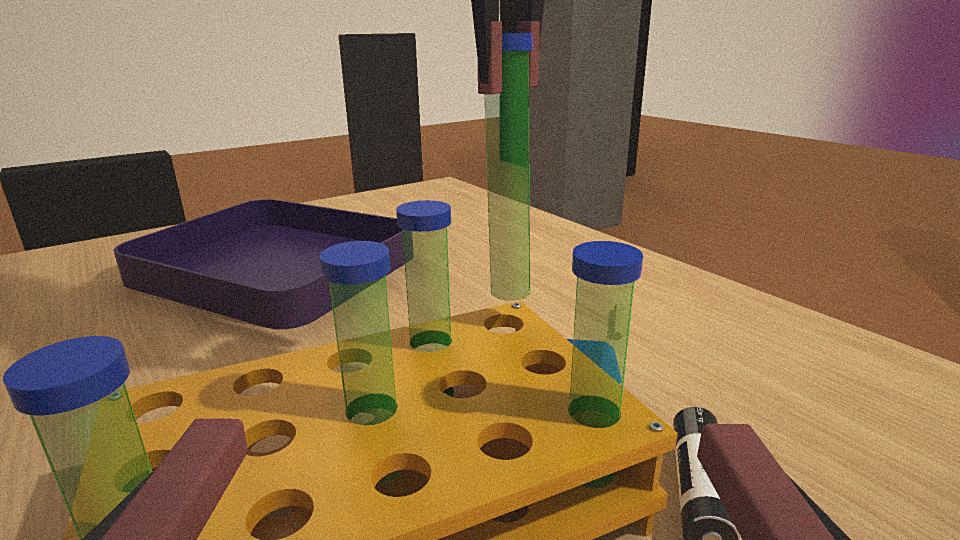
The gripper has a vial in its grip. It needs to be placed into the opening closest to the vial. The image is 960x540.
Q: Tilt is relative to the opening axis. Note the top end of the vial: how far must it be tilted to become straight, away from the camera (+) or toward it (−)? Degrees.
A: -4°

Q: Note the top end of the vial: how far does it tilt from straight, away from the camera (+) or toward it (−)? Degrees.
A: 4°

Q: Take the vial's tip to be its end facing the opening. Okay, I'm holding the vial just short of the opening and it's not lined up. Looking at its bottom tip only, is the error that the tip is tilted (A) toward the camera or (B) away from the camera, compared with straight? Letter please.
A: A

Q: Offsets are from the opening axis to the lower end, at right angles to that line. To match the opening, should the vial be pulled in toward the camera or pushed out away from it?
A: Pulled in

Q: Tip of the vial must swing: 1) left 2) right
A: 1

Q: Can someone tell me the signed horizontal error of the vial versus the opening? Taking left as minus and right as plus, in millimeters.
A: +3 mm
